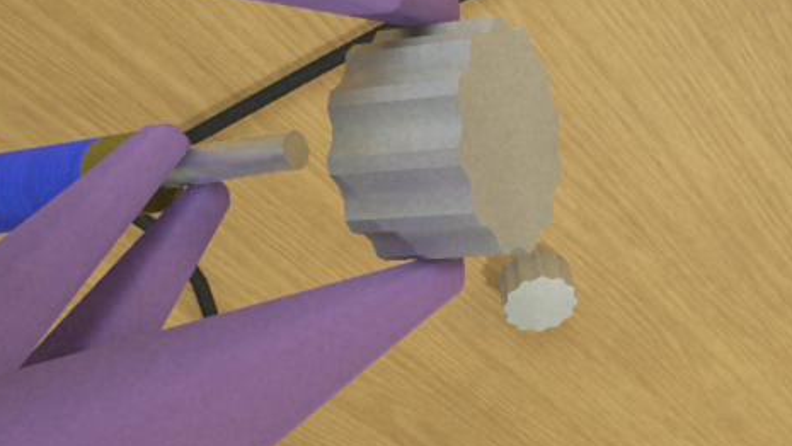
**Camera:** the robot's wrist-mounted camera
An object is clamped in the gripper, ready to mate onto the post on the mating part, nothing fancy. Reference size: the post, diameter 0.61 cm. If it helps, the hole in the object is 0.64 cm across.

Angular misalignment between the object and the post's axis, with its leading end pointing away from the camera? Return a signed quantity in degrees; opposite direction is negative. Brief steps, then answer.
If it were straight, the object would be seen about 60° from end-on
It's seen about 58° from end-on
Its rear end leans 60 - 58 = 2° towards the camera, so its leading end points away from the camera
=> 2

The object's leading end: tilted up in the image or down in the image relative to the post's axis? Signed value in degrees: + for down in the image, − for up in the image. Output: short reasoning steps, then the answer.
Leading end at (399, 145)
10 mm back along its center line: (460, 140)
If it were straight, that would be at (461, 137)
The difference has a component of 3.4 px down in the image
At about 6.89 px/mm, that's 3.4 / 6.89 = 0.5 mm
Its rear end leans asin(0.5 / 10) = 3° that way, so its leading end points up in the image
=> -3
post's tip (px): (296, 150)
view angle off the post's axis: 54 degrees
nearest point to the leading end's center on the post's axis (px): (398, 135)
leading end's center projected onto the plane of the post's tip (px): (297, 160)
